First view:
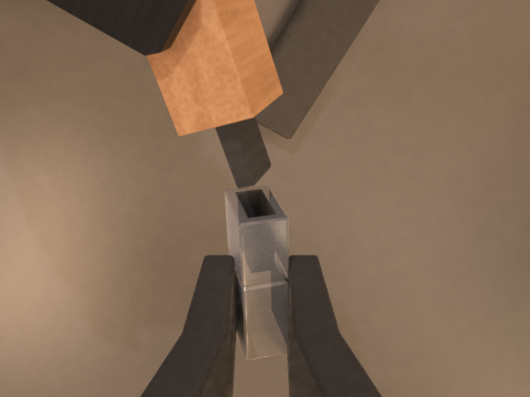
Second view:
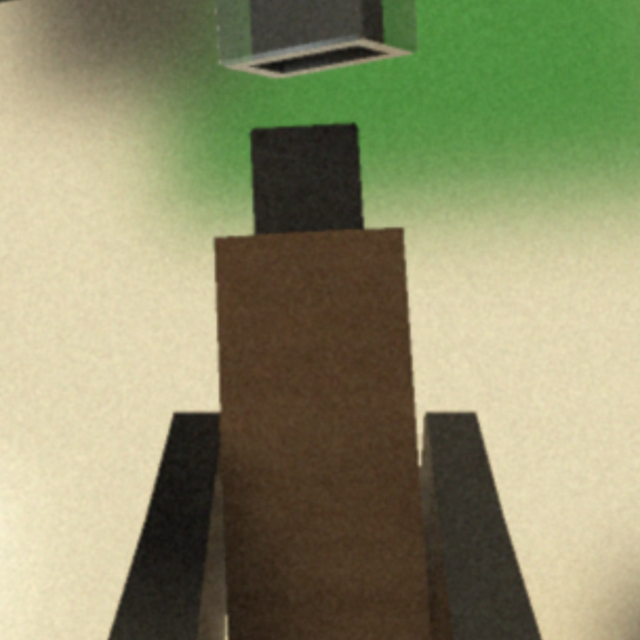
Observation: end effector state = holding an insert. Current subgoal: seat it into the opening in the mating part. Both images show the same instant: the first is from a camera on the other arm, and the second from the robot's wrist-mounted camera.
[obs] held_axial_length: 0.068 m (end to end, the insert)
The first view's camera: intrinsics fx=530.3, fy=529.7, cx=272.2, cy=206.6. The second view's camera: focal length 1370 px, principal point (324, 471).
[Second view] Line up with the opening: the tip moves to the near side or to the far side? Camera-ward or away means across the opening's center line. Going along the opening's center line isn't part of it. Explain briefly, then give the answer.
The second view: tip at (304, 133), opening at (318, 60)
The first view: tip at (255, 177), opening at (254, 202)
Let g be the gap along the axis, d the offset away from the second view's camera, and s the offset to the right in the second view
s ≈ -1.7 mm
In the second view it looks 6.5 mm out along the axis: 0.98 g + 0.19 d = 6.5
In the first view it looks 0.3 mm across the axis (right is positive): 0.93 d + 0.37 s = 0.3
Solving: g = 6.4 mm, d = 1.0 mm
Final answer: Near side

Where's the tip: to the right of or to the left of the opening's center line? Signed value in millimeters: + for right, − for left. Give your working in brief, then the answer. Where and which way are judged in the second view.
Tip at (304, 133), opening at (318, 60)
Gap along the axis ≈ 6.5 mm
Pushed straight in, it lands at (300, 63)
Its miss has a component of 18.0 px left
Scale that way ≈ 10.69 px/mm
Offset = 18.0 / 10.69 = 1.7 mm
Final answer: -1.7

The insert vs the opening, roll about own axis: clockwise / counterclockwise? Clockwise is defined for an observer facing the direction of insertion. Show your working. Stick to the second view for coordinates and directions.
Across its tip, its midline runs from (253, 136) to (355, 130)
Matched to the opening, that would run from (263, 148) to (346, 117)
So it's rolled about 34° clockwise
Final answer: Clockwise

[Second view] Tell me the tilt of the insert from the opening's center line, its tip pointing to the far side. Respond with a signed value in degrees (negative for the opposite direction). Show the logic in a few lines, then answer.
If it were straight, the insert would be seen about 82° from end-on
It's seen about 64° from end-on
Its back end leans 82 - 64 = 18° to the near side, so its tip points to the far side
Final answer: 18

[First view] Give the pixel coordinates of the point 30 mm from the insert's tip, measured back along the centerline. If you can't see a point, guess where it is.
(200, 22)

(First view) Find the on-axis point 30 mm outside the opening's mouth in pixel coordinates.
(249, 52)

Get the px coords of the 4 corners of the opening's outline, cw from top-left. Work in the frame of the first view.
(237, 192), (259, 190), (273, 213), (249, 217)

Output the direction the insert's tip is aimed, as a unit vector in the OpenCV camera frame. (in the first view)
[0.31, 0.89, 0.34]

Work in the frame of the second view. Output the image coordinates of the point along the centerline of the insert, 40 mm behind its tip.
(325, 552)

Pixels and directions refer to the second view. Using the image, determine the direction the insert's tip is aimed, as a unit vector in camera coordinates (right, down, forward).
[-0.05, -0.98, 0.21]

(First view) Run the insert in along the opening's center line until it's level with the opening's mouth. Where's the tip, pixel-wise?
(256, 206)

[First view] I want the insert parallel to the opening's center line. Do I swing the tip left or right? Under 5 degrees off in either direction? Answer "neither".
Left

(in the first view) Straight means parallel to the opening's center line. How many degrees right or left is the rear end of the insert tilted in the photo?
17° left.

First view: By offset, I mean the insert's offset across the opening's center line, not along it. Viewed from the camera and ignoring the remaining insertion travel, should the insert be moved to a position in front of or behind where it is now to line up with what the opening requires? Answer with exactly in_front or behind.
behind

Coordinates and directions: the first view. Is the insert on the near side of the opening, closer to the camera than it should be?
Yes
